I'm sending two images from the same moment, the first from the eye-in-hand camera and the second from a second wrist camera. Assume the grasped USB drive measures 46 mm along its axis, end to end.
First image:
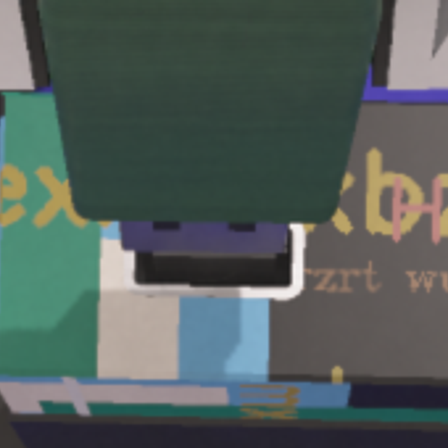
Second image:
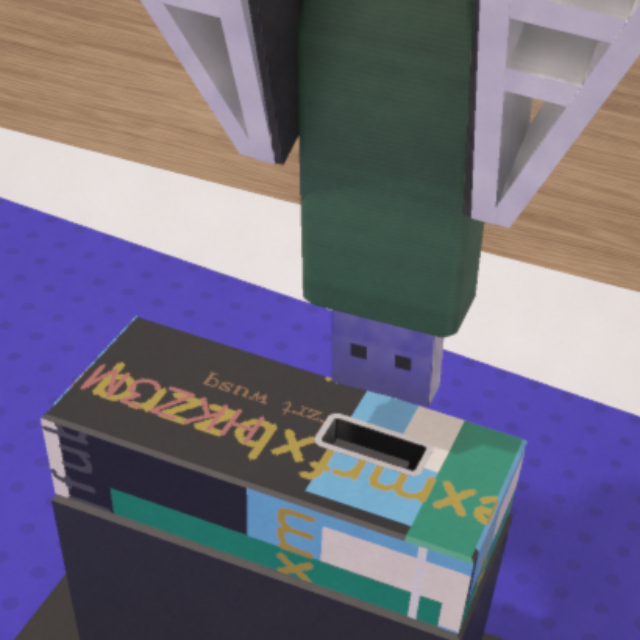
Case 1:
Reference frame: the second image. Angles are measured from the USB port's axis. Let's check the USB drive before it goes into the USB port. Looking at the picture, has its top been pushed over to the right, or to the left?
Left
